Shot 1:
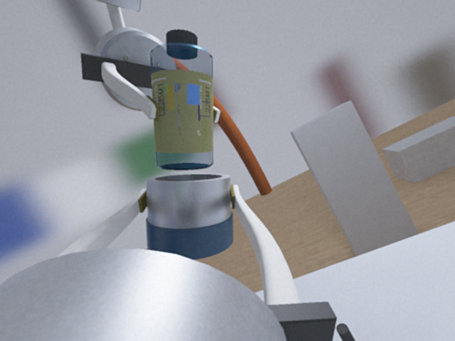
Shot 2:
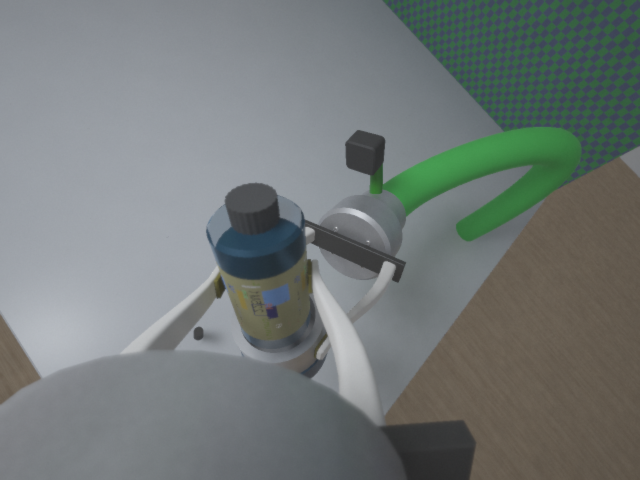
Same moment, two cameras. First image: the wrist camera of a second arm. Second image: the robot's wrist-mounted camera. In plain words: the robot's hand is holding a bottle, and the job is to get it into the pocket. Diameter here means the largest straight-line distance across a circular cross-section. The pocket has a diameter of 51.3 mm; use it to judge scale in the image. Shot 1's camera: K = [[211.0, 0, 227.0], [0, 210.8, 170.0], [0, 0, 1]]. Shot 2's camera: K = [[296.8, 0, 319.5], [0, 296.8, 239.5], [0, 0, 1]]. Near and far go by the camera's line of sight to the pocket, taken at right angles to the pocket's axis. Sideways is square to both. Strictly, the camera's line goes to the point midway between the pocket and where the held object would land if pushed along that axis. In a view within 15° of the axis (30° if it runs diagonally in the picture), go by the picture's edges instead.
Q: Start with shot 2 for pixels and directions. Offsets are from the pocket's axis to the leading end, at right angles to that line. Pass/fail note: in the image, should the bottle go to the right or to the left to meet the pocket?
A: To the right

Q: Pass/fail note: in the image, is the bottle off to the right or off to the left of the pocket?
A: Off to the left

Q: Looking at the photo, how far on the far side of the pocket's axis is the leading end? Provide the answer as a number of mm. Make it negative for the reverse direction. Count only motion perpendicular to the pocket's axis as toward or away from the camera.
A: -5.8

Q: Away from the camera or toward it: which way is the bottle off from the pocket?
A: toward

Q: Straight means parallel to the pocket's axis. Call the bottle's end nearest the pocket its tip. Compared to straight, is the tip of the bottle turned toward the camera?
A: Yes

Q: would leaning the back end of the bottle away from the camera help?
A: no
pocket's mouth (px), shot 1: (189, 177)
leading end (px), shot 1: (185, 166)
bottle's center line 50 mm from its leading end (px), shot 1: (183, 100)
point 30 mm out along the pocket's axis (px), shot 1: (188, 138)
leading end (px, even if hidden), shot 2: (276, 317)
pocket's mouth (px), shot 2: (278, 315)
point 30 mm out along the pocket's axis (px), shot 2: (270, 291)
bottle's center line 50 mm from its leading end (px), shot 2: (265, 266)
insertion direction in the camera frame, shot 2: [0.04, 0.66, 0.75]
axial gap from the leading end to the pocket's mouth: 8.3 mm
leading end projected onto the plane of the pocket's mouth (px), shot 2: (277, 323)
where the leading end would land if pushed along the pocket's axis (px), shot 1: (185, 176)

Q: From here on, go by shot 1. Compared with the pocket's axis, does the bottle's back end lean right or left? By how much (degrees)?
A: right, 1°
